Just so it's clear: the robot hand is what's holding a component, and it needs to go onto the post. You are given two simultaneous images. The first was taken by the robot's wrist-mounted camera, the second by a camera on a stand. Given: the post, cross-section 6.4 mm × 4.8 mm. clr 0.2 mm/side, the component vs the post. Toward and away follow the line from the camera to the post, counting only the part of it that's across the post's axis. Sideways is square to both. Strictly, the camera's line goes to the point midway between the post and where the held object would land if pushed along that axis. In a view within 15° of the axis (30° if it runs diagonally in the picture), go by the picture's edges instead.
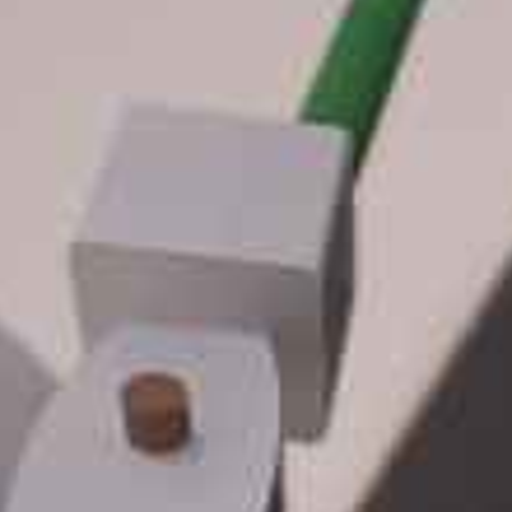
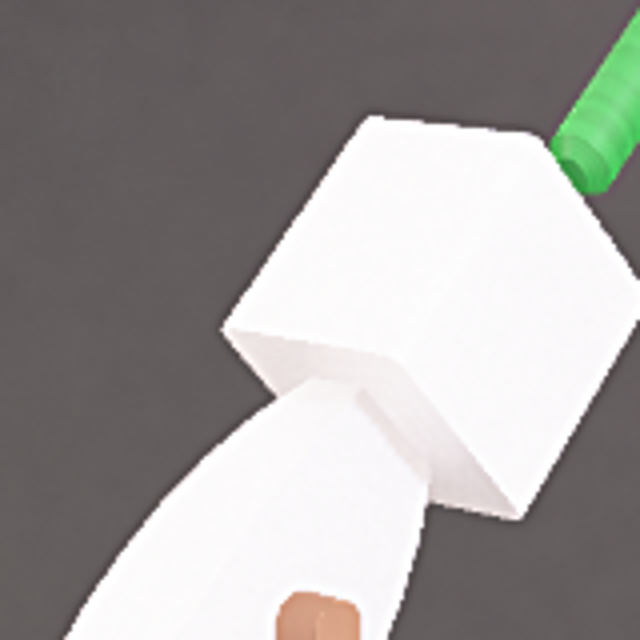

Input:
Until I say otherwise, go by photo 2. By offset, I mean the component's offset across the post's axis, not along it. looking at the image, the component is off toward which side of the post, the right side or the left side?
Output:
the left side
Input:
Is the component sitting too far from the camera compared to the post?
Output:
No
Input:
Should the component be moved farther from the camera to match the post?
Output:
Yes
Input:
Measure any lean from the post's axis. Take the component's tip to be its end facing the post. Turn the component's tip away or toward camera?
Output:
away
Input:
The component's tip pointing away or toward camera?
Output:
toward
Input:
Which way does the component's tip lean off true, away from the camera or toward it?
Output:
Toward
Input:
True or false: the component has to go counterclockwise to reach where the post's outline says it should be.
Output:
False.
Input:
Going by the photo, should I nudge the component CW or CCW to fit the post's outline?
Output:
Nudge it 24.1° CW.
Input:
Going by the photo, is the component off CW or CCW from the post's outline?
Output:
It's off 24.1° CCW.
